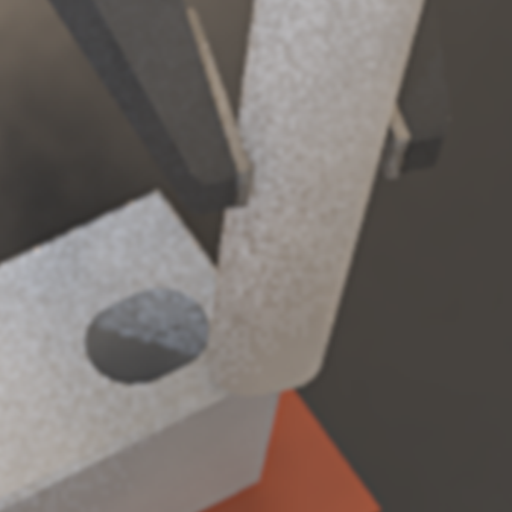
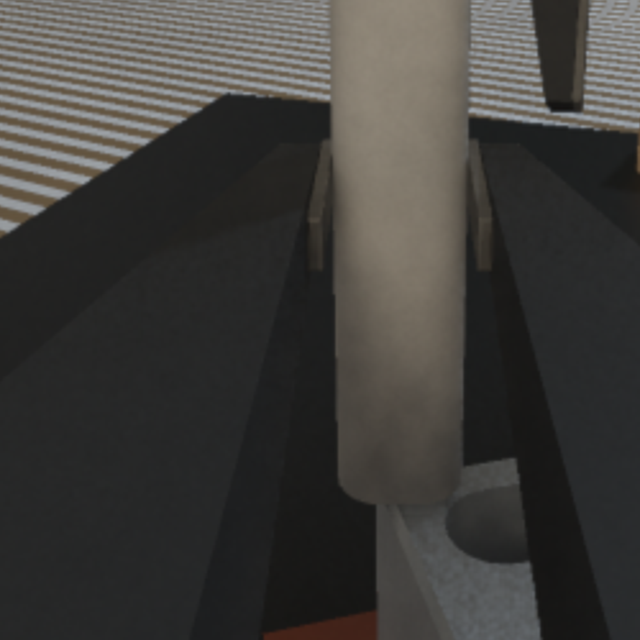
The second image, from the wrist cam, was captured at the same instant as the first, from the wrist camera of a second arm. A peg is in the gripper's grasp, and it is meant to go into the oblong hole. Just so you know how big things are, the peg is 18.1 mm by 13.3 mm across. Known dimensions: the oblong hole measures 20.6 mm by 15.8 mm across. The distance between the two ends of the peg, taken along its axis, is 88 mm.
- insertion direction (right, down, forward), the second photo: [0.00, 0.95, 0.31]
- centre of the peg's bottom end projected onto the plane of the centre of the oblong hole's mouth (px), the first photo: [263, 360]
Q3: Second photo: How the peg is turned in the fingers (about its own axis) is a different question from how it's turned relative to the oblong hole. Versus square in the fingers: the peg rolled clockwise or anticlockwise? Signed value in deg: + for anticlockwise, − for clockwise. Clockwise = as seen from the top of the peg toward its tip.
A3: 0
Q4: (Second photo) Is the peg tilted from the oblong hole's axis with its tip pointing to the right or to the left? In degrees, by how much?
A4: 0 deg
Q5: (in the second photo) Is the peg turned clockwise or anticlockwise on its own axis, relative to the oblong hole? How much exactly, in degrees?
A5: 16 deg clockwise
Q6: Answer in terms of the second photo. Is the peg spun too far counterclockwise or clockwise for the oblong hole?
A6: Clockwise
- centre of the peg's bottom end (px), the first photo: [264, 355]
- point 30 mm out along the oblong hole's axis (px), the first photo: [155, 211]
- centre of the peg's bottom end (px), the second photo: [399, 475]
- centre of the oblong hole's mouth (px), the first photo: [147, 335]
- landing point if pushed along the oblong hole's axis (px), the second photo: [399, 482]
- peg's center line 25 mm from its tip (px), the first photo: [285, 255]
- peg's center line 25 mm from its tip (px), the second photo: [400, 324]
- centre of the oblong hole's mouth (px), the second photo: [517, 521]
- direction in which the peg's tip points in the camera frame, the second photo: [0.00, 0.95, 0.31]
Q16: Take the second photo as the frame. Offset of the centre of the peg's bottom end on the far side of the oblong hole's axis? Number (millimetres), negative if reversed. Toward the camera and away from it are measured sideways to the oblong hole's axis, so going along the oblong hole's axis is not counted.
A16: 7.7
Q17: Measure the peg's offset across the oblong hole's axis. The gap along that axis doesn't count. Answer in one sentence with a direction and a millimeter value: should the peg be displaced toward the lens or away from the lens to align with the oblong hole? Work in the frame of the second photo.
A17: It should be displaced 7.7 mm toward the lens.
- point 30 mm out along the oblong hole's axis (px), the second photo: [525, 331]
